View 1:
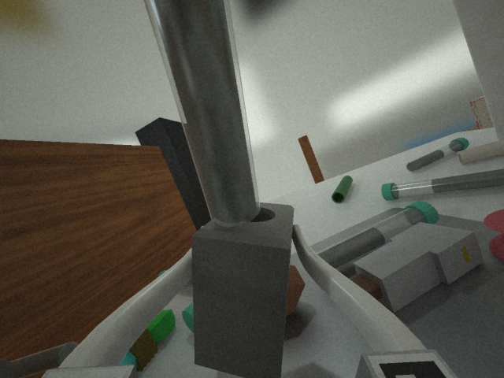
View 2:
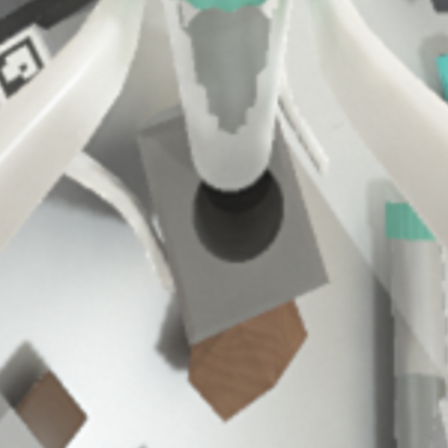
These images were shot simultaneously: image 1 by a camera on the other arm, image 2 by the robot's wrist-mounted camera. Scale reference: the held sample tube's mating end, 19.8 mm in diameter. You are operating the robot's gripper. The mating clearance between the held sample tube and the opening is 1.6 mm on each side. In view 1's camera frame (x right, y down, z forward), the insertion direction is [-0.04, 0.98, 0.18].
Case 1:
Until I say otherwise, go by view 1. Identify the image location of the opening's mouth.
(251, 213)

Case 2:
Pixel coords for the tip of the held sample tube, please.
(236, 212)

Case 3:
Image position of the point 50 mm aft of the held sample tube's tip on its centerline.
(202, 64)

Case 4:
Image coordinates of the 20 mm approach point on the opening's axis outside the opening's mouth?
(252, 171)

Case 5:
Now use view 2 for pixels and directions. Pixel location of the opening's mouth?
(238, 209)

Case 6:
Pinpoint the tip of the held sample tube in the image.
(231, 146)

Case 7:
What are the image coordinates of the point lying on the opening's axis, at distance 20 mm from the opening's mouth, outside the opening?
(239, 228)

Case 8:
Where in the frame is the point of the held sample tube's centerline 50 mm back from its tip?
(230, 79)

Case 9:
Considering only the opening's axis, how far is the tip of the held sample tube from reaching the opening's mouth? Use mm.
4.7 mm

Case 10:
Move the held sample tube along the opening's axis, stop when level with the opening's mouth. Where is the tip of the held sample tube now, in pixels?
(231, 143)

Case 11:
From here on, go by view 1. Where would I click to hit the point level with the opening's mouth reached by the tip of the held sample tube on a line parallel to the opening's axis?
(235, 223)

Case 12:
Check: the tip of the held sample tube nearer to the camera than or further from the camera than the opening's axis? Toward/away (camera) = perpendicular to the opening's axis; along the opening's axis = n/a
Nearer

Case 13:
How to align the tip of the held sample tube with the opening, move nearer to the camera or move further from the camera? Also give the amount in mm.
Further, 13.3 mm

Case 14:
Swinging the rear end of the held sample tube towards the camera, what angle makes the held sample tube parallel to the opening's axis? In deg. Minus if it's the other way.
-18

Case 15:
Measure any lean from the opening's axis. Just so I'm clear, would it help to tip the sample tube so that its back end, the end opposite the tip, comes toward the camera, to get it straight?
No

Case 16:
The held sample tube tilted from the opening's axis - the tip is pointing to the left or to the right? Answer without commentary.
Right

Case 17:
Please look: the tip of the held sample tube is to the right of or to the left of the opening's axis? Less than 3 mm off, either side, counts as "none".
Left
